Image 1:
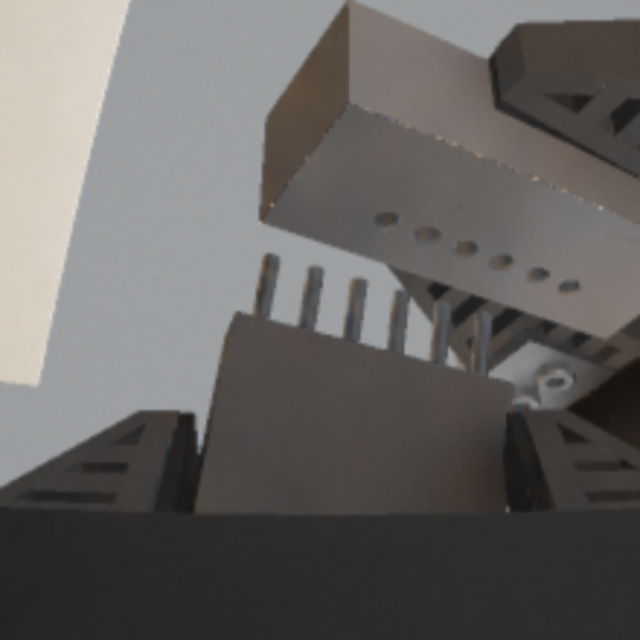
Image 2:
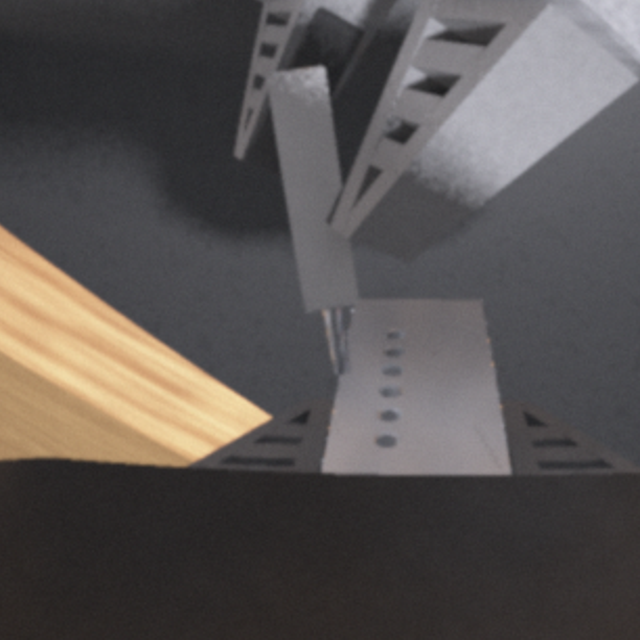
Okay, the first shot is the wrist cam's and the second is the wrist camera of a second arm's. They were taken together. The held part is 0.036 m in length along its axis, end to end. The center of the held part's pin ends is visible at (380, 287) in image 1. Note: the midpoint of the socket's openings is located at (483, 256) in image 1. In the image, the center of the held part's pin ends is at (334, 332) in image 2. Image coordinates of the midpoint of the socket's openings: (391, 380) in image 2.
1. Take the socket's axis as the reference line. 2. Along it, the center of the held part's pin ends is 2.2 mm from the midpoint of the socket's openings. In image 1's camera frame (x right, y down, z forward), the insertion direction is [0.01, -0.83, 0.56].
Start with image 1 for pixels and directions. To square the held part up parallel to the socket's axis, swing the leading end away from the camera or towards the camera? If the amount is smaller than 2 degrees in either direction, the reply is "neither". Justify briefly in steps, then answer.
If it were straight, the held part would be seen about 55° from end-on
It's seen about 59° from end-on
Its rear end leans 59 - 55 = 4° away from the camera, so its leading end points towards the camera
Answer: Away
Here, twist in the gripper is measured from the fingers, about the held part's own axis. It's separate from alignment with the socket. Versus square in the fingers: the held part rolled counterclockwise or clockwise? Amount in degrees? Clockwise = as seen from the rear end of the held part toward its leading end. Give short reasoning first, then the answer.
Across its leading end, its midline runs from (266, 256) to (488, 317)
Square in the fingers, that would run from (263, 275) to (498, 300)
So it's rolled about 17° clockwise
Answer: Clockwise, 17 degrees
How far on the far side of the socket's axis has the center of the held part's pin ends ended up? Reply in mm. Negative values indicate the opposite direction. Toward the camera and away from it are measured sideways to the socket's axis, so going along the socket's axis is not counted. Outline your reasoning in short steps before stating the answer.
Image 1: leading end at (380, 287), socket at (483, 256)
Image 2: leading end at (334, 332), socket at (391, 380)
Let g be the gap along the axis, d the offset away from image 1's camera, and s the offset to the right in image 1
s ≈ -11.8 mm
In image 1 it looks 2.3 mm out along the axis: 0.8 g + 0.6 d + 0.04 s = 2.3
In image 2 it looks 6.6 mm out along the axis: 0.85 g - 0.28 d - 0.44 s = 6.6
Solving: g = 2.2 mm, d = 1.7 mm
Answer: 1.7
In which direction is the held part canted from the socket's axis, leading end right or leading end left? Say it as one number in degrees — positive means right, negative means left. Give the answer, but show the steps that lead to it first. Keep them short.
Leading end at (380, 287)
20 mm back along its center line: (358, 452)
If it were straight, that would be at (384, 448)
The difference has a component of 26.3 px left
At about 9.73 px/mm, that's 26.3 / 9.73 = 2.7 mm
Its rear end leans asin(2.7 / 20) = 8° that way, so its leading end points right
Answer: 8
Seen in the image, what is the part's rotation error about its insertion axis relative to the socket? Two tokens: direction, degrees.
anticlockwise 12
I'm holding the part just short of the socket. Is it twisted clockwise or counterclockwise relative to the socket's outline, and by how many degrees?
Counterclockwise, 12 degrees.
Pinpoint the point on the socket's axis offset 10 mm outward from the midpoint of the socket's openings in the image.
(491, 331)
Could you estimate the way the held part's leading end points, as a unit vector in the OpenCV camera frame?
[0.14, -0.86, 0.50]
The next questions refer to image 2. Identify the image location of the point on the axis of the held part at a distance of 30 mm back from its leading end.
(299, 113)
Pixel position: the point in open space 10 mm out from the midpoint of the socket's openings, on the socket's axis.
(390, 309)
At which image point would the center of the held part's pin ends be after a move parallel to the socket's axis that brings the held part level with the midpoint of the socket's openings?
(335, 346)
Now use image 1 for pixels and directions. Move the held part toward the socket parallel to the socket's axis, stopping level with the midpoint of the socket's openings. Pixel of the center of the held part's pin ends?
(380, 271)
